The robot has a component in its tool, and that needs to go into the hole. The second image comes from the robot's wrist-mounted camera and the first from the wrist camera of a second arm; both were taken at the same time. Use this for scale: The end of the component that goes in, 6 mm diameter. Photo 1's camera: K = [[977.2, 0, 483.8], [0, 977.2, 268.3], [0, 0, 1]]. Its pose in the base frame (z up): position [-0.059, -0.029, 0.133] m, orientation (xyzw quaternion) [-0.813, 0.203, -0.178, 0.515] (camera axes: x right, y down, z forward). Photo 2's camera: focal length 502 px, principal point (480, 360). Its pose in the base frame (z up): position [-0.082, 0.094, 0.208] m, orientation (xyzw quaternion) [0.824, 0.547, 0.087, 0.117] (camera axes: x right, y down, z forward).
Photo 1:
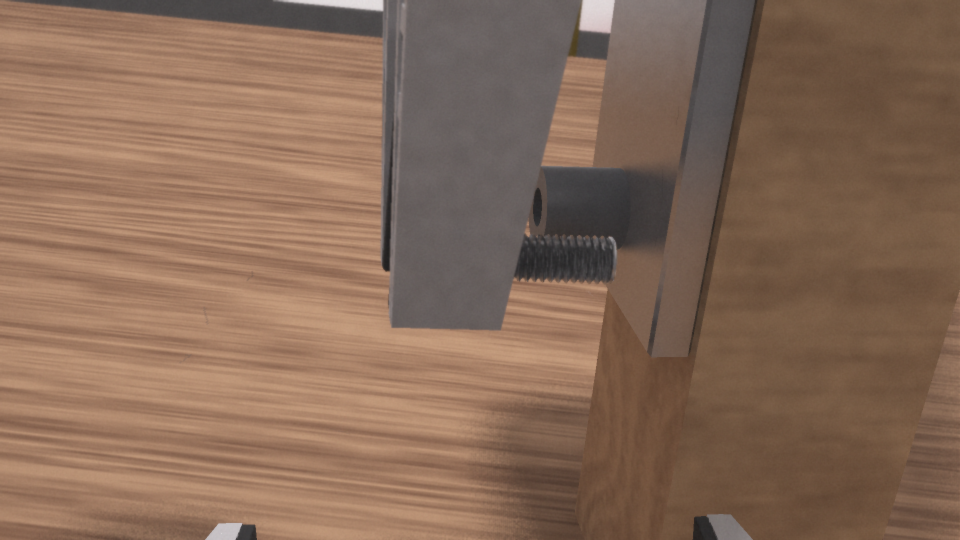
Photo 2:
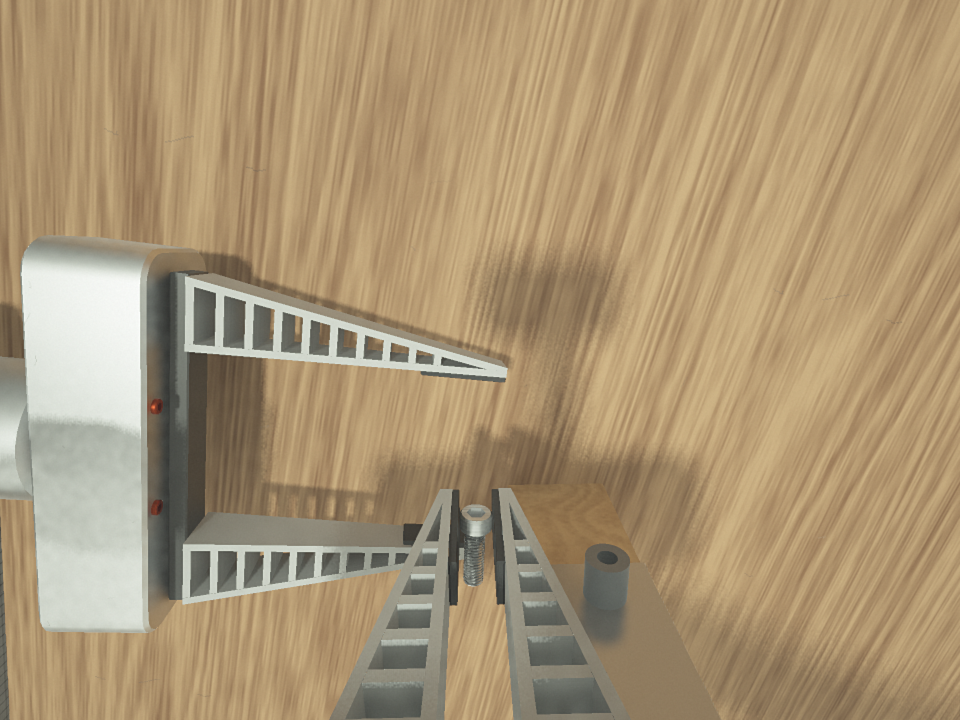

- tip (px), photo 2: (473, 579)
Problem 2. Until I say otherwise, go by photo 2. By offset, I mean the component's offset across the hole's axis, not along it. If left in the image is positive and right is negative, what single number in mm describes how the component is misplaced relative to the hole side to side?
+39.5 mm
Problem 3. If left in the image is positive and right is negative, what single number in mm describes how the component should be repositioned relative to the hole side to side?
-39.5 mm
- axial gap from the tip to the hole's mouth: 0.3 mm
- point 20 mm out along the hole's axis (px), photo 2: (611, 500)
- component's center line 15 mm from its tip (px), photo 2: (475, 535)
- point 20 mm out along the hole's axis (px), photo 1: (415, 204)
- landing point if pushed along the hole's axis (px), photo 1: (613, 260)
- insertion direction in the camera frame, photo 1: [0.98, 0.01, 0.17]
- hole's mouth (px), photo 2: (607, 557)
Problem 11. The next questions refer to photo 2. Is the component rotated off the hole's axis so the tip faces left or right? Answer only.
left
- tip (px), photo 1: (611, 260)
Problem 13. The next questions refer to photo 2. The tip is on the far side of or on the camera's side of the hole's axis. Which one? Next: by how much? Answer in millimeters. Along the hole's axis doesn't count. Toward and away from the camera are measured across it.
15.1 mm to the camera's side
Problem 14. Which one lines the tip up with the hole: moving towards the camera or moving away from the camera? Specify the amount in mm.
15.1 mm away
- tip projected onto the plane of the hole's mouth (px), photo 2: (473, 580)
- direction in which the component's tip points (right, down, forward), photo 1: [0.99, 0.03, 0.13]
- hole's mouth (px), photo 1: (537, 207)
